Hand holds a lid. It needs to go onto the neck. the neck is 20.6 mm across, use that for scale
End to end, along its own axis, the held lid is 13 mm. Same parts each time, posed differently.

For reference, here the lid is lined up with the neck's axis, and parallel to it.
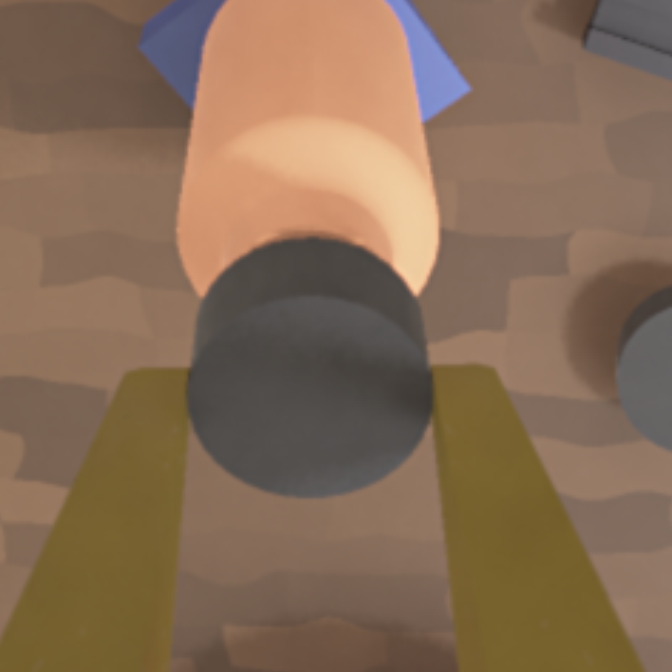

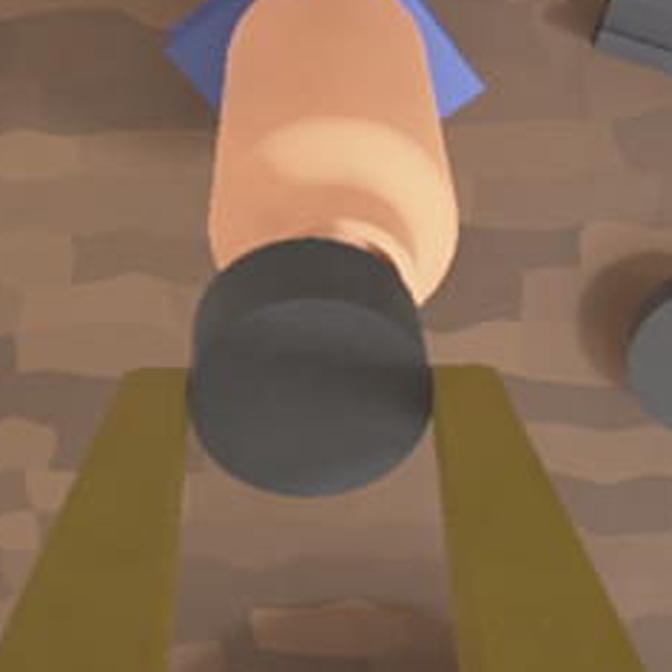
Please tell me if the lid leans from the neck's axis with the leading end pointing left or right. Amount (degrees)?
Left, 2 degrees
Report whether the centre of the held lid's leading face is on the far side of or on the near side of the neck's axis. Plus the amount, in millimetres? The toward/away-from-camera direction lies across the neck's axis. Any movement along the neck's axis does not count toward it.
Near side, 4.0 mm
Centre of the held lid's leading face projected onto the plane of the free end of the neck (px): (306, 267)

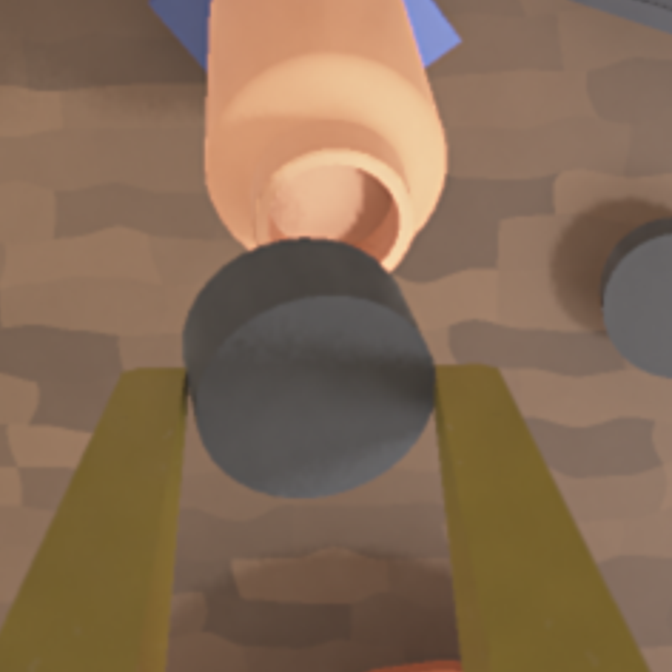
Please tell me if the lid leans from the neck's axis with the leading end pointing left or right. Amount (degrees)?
Left, 8 degrees
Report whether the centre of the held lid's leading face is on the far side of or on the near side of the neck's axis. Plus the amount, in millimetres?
Far side, 0.2 mm
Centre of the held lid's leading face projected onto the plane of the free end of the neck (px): (288, 231)

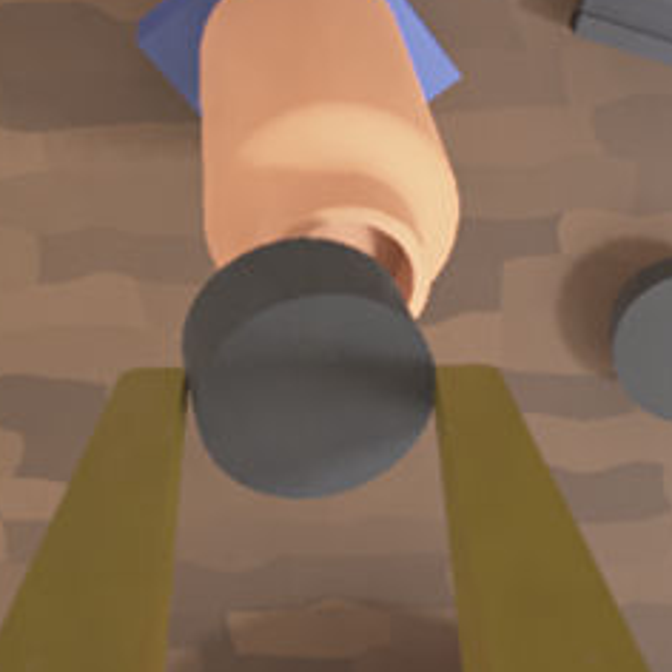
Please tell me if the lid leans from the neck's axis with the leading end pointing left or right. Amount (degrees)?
Left, 7 degrees
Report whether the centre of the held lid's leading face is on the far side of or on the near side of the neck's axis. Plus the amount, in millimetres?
Near side, 1.5 mm
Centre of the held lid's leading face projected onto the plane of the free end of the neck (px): (288, 283)

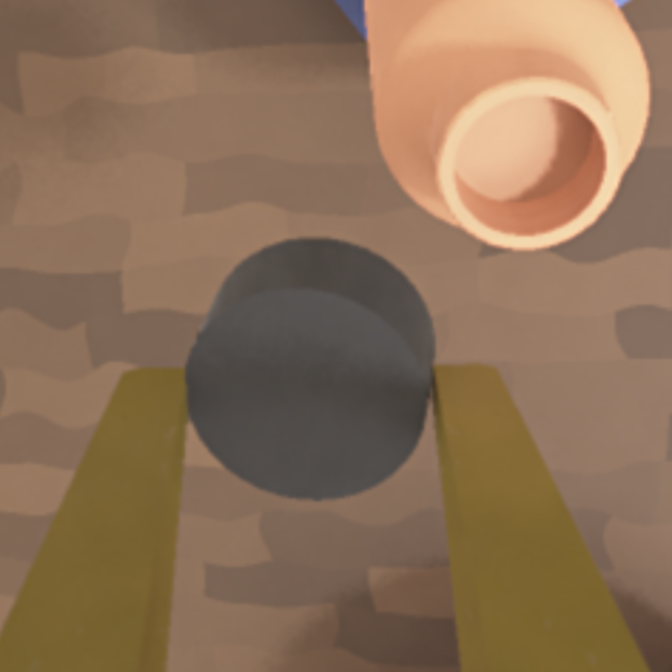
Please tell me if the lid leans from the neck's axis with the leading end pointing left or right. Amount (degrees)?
Right, 8 degrees
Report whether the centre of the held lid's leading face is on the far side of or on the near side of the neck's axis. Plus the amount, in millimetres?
Far side, 13.5 mm
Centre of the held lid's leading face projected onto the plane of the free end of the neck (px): (321, 305)

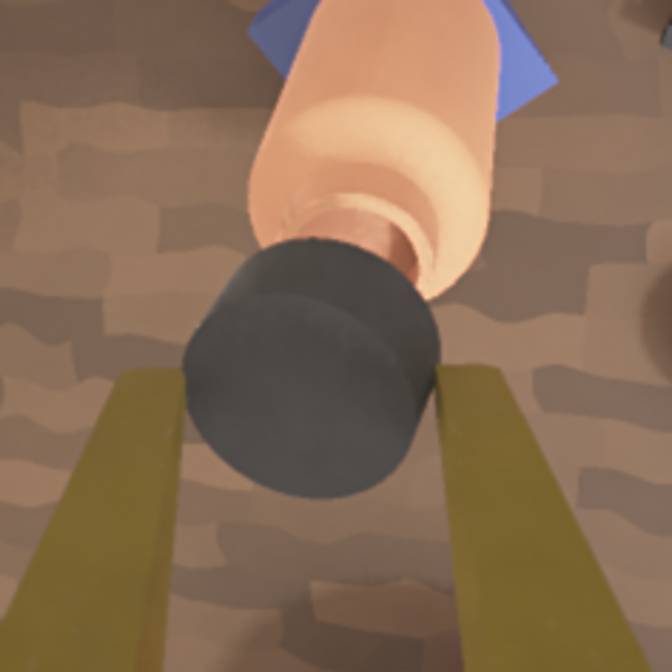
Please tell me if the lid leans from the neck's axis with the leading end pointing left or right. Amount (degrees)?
Right, 8 degrees
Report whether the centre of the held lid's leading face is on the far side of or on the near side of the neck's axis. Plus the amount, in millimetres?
Near side, 3.7 mm
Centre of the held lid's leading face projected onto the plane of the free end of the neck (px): (352, 241)

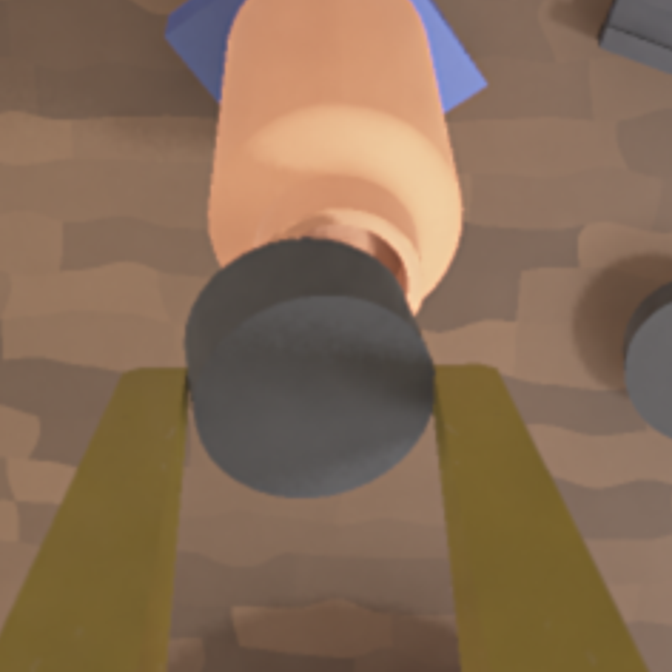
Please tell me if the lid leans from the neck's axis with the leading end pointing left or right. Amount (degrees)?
Left, 8 degrees
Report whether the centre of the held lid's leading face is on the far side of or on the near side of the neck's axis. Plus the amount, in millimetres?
Near side, 1.2 mm
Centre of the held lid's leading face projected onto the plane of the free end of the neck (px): (298, 279)

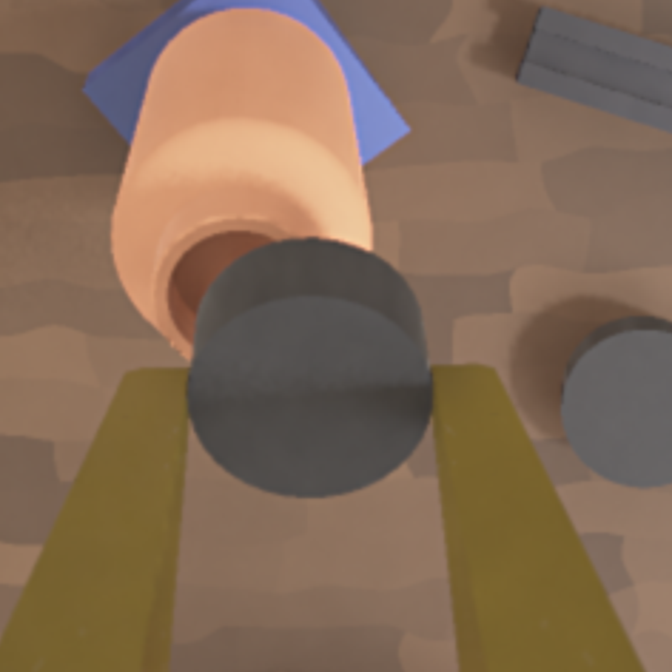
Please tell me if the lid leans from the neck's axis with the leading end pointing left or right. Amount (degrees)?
Right, 1 degree
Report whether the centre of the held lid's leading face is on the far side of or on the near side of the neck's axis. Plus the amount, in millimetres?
Far side, 1.2 mm
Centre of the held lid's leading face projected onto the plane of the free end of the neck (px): (308, 307)
